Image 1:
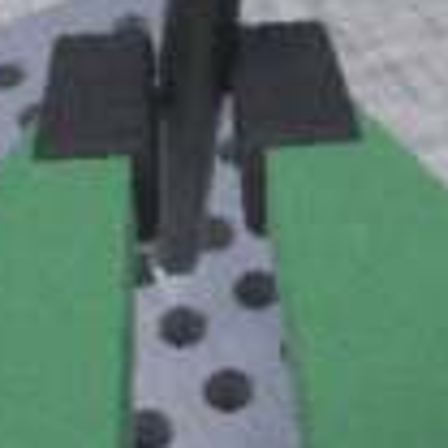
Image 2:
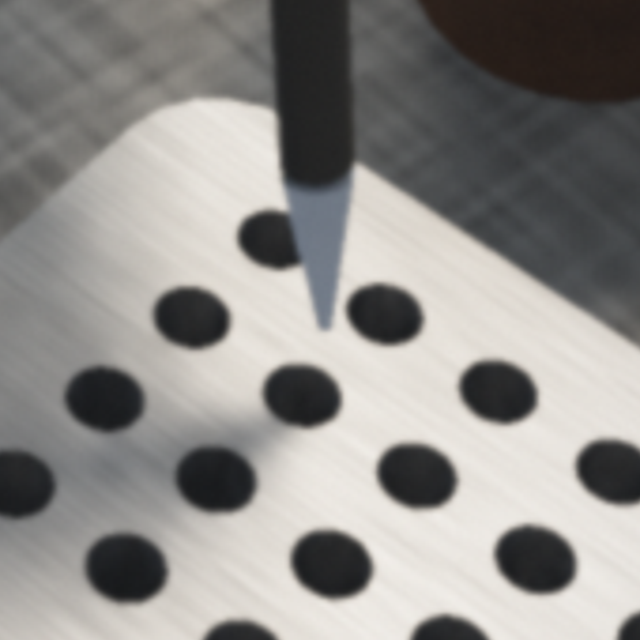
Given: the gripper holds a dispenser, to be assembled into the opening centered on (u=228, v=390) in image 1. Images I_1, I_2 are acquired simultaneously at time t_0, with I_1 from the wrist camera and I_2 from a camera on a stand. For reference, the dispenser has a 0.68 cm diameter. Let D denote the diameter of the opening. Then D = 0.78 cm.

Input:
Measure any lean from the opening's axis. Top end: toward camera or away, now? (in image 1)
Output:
toward

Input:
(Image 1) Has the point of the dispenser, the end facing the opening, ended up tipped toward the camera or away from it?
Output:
Away from it

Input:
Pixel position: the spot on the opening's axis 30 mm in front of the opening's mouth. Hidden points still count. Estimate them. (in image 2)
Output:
(237, 115)

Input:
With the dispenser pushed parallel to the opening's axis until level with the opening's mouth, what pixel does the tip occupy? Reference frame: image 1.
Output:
(174, 333)

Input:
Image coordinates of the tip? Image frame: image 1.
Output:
(170, 299)

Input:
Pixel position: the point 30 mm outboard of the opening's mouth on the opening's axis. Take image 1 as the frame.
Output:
(222, 266)

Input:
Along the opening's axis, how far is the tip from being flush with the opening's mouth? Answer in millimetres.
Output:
9 mm

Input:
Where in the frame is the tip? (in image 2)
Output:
(325, 327)

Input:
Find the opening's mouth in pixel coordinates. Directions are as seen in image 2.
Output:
(192, 317)

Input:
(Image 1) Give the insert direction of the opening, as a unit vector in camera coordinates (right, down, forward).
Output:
[0.03, 0.78, 0.62]

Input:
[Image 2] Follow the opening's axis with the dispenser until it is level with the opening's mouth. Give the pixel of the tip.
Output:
(309, 382)

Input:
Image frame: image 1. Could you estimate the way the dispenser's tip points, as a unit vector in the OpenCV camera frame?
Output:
[-0.07, 0.57, 0.82]

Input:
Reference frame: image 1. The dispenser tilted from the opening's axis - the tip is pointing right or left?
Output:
left

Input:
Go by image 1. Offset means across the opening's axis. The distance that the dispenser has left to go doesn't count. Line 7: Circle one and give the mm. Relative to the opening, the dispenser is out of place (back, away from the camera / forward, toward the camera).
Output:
Back, away from the camera, 11 mm

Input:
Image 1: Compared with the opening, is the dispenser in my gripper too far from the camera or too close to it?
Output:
It's too far from the camera.

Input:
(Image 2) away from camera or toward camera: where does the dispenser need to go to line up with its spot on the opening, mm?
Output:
away from camera, 4 mm

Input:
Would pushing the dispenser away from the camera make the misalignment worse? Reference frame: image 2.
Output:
No
